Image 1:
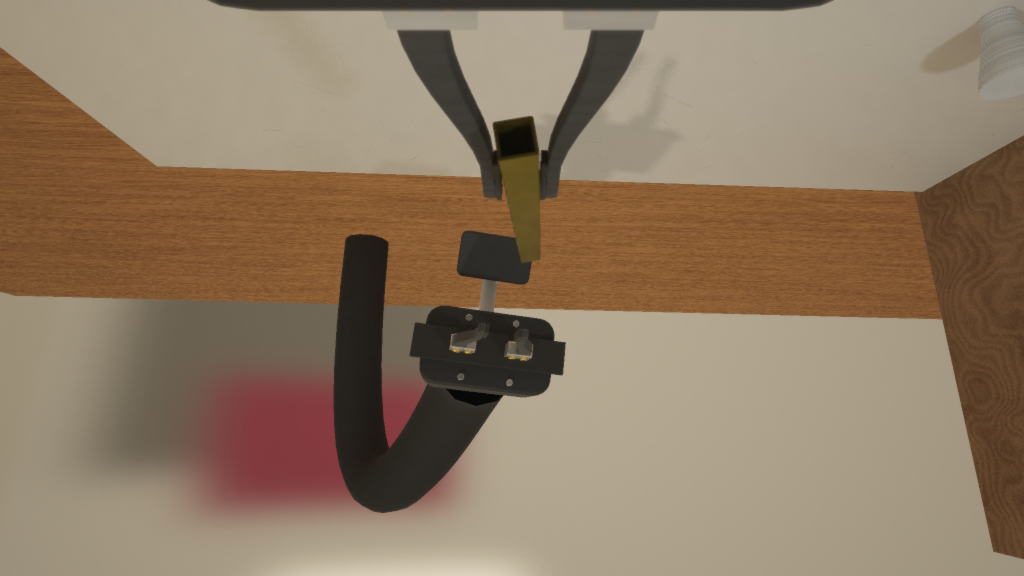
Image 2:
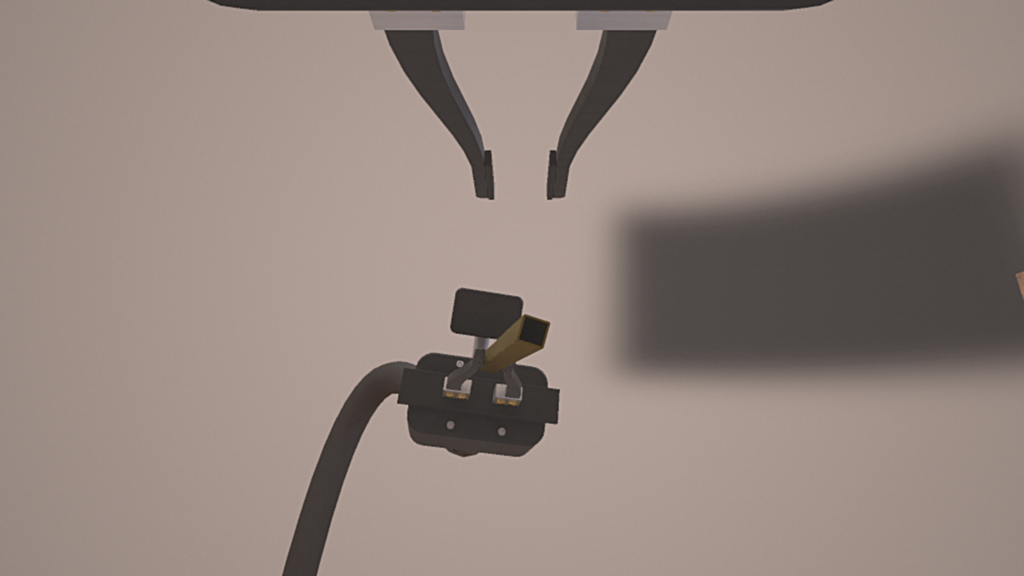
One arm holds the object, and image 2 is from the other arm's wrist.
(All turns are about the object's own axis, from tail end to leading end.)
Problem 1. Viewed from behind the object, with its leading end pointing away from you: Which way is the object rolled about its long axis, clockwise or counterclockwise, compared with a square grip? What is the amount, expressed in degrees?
counterclockwise, 9°
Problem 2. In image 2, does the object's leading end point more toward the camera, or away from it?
toward
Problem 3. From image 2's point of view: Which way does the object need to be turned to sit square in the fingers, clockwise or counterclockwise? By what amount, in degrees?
counterclockwise, 9°
